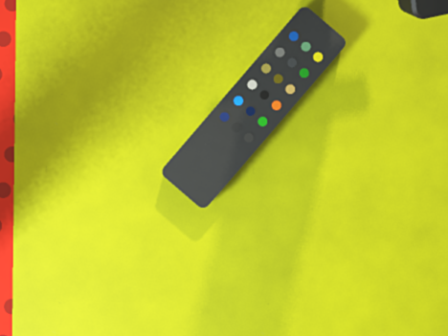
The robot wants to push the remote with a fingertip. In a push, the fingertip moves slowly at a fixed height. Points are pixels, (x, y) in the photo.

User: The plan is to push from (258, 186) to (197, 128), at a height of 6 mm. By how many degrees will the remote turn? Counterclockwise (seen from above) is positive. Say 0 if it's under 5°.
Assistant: -30
